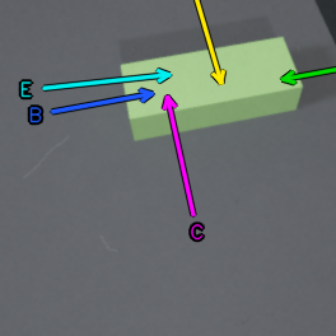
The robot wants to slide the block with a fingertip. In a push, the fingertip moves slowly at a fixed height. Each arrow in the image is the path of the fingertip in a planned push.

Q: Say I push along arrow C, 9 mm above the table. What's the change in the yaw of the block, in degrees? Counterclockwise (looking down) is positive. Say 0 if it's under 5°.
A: -25
